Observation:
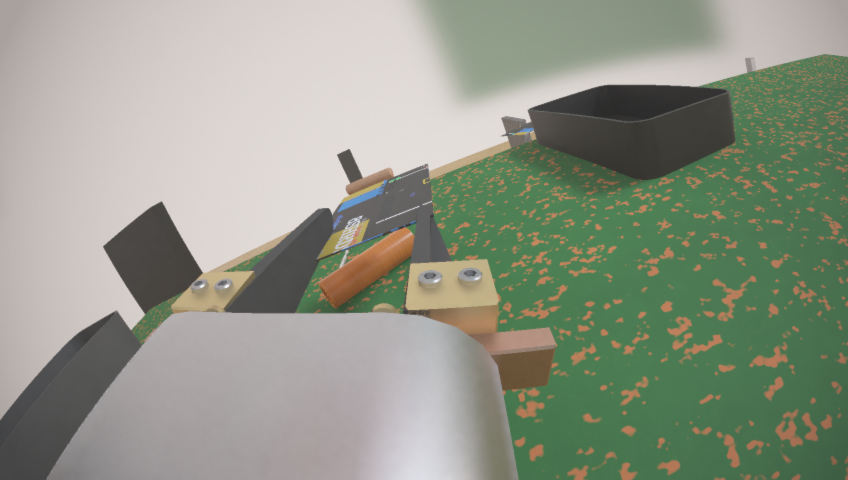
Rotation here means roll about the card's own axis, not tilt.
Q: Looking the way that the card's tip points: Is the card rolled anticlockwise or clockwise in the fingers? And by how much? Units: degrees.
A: Anticlockwise, 17°
